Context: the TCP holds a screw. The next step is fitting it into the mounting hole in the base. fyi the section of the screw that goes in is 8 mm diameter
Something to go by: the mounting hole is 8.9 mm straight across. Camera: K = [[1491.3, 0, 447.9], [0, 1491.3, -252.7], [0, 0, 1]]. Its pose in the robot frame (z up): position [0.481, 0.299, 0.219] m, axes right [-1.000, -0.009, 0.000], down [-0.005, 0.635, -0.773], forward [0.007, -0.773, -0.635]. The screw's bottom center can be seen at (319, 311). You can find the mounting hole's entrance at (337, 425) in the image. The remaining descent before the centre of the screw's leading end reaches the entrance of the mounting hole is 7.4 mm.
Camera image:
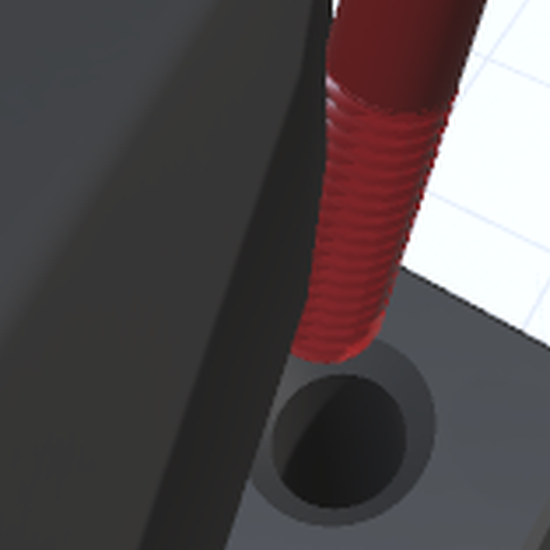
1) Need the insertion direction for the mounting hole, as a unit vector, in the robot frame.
[0.00, 0.00, -1.00]
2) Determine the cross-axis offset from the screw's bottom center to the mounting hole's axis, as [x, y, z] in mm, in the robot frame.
[-1.0, 3.6, 0.0]
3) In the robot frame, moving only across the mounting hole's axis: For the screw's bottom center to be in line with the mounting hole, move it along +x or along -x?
-x
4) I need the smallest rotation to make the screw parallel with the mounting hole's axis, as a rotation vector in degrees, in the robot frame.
[-8, 13, 0]
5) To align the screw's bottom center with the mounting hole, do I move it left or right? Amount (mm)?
right, 0.4 mm
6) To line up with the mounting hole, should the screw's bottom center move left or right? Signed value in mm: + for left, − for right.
-0.4
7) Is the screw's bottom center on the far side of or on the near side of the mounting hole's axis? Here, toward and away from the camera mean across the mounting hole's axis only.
far side
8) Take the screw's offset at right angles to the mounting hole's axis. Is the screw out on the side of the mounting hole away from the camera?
Yes
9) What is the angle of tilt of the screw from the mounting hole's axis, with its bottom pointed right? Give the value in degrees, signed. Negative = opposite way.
-14
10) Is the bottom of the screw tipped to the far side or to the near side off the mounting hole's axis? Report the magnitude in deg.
near side, 5°
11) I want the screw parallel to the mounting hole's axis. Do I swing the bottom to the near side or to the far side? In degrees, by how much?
far side, 5°
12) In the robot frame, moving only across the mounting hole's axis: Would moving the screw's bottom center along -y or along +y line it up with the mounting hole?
+y
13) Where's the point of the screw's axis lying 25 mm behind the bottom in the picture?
(405, 22)
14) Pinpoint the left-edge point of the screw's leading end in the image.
(259, 310)
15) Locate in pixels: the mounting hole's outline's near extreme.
(344, 494)
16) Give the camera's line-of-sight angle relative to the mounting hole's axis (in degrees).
26°
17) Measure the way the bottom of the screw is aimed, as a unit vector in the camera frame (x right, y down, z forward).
[-0.23, 0.83, 0.51]
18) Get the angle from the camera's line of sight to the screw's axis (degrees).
38°
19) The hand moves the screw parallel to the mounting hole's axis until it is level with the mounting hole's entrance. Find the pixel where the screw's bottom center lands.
(325, 371)
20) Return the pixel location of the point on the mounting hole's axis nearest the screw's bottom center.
(332, 366)
